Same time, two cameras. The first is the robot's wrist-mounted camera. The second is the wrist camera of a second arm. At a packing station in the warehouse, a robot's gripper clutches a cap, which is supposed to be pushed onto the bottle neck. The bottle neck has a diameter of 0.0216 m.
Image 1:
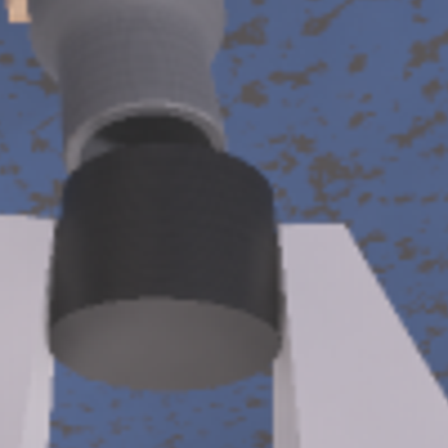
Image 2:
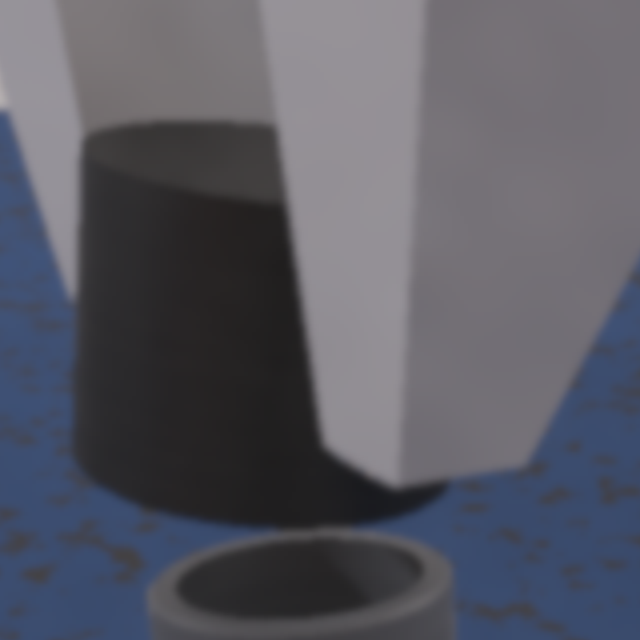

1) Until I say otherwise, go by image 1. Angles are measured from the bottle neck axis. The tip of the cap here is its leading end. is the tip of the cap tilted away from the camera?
no
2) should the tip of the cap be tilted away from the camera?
yes
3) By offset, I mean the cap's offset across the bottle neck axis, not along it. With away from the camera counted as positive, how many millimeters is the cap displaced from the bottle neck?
-0.8 mm
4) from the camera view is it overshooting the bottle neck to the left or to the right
to the right
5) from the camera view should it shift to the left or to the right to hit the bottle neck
to the left
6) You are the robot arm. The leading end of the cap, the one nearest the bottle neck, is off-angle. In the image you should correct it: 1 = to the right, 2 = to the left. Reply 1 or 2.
2
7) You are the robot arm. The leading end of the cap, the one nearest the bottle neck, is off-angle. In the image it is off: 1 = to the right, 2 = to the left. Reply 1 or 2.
1
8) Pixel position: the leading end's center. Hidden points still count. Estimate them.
(168, 200)
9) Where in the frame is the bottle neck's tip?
(145, 158)
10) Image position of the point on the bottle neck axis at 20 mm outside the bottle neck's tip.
(163, 281)
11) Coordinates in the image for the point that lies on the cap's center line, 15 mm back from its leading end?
(165, 303)
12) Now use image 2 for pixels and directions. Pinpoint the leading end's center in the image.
(264, 461)
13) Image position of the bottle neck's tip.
(300, 576)
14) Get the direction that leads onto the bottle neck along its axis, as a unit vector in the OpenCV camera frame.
[0.03, 0.94, 0.33]
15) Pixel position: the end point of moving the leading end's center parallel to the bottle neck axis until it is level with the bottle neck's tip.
(274, 573)
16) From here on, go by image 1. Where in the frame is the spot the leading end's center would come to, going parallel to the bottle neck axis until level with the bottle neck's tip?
(160, 152)
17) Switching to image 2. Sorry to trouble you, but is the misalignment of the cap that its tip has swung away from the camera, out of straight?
Yes
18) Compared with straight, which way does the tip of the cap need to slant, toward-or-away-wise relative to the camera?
Toward the camera
